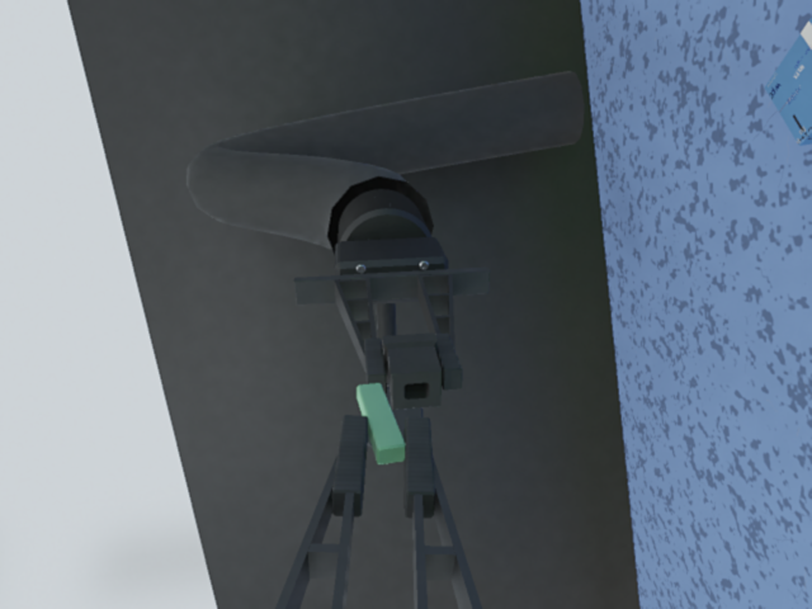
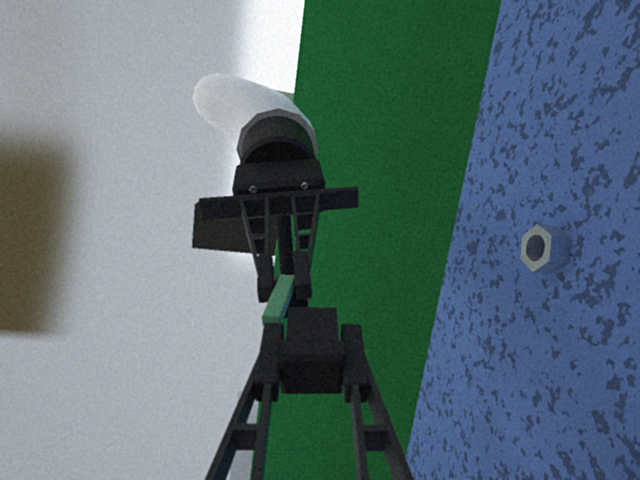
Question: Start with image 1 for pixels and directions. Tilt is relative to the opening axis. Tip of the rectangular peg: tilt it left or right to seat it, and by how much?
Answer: Right by 9°

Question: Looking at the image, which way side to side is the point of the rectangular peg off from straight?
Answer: Left

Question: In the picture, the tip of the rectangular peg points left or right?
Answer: left

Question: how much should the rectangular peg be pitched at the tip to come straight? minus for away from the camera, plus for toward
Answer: +4°

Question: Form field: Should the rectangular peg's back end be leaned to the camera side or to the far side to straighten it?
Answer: The back end should be leaned 4° to the far side.

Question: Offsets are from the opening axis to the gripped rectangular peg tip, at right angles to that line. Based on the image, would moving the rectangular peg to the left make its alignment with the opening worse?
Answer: Yes

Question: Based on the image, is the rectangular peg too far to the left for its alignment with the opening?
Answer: Yes

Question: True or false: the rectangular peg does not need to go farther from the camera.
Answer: False
